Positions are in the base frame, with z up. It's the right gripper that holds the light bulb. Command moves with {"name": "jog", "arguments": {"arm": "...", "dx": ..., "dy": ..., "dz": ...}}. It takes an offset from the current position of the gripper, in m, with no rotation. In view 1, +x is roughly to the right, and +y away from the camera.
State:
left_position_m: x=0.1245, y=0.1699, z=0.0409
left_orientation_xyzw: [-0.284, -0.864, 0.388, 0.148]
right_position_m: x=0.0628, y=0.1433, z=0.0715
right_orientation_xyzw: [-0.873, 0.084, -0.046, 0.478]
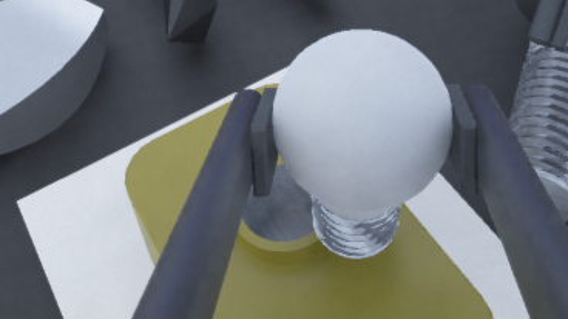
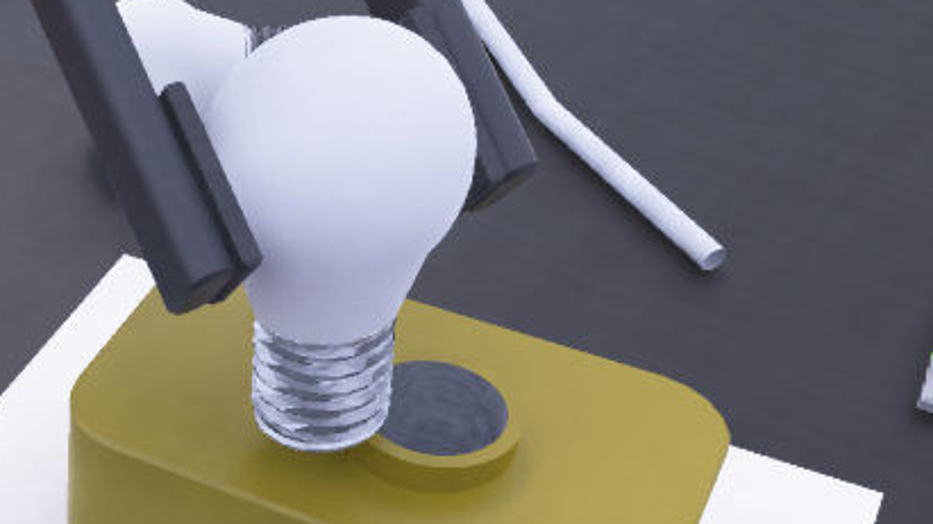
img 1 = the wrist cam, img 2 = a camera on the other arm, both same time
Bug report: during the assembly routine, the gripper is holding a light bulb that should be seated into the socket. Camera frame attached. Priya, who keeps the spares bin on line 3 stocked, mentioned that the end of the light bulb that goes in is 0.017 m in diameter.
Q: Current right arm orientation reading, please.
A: [-0.873, 0.084, -0.046, 0.478]
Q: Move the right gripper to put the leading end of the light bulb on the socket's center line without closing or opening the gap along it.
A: {"name": "jog", "arguments": {"arm": "right", "dx": -0.0130, "dy": 0.0075, "dz": 0.0000}}
